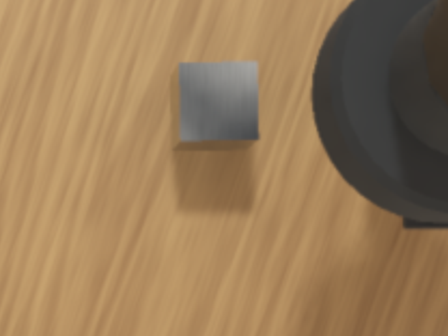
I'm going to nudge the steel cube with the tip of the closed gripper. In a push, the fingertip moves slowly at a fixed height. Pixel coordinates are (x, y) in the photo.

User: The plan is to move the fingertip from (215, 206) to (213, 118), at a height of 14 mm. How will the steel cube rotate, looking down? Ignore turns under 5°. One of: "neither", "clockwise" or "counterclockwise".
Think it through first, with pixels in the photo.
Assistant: In the photo, it goes mostly up.
The center of mass is at (213, 107).
The push's line passes through the center of mass.
Pushing up, through the center of mass, slides it with almost no turn.
Answer: neither
